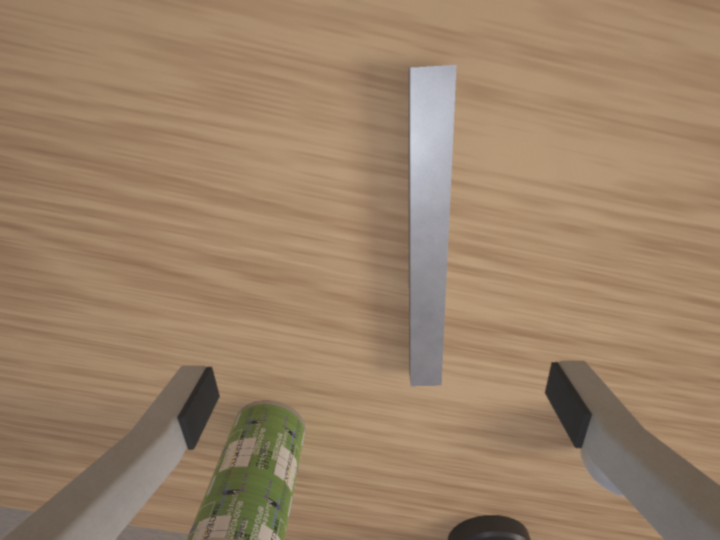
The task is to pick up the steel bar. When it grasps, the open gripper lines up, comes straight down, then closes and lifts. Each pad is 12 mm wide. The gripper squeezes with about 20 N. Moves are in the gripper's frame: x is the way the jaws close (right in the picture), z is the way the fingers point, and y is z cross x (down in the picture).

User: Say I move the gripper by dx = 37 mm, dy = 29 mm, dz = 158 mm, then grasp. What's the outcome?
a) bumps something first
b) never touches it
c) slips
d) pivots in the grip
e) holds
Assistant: e

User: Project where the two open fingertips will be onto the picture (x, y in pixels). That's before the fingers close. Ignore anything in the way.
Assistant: [357, 256] and [502, 252]

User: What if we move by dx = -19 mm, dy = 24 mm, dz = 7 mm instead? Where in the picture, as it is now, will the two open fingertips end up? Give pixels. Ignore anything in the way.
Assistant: [184, 418] and [469, 416]

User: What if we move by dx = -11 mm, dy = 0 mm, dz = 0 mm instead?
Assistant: [183, 381] and [511, 377]

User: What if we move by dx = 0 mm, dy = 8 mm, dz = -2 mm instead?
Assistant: [219, 405] and [546, 402]

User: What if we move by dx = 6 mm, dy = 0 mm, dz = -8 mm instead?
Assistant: [228, 398] and [581, 395]

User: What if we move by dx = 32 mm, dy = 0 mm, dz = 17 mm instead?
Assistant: [326, 345] and [624, 340]

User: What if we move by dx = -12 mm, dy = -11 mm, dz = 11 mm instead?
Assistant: [186, 333] and [501, 327]

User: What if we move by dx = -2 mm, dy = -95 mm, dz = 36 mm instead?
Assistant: [190, 40] and [546, 22]

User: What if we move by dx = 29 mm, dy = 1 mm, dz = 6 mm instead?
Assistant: [313, 368] and [635, 364]
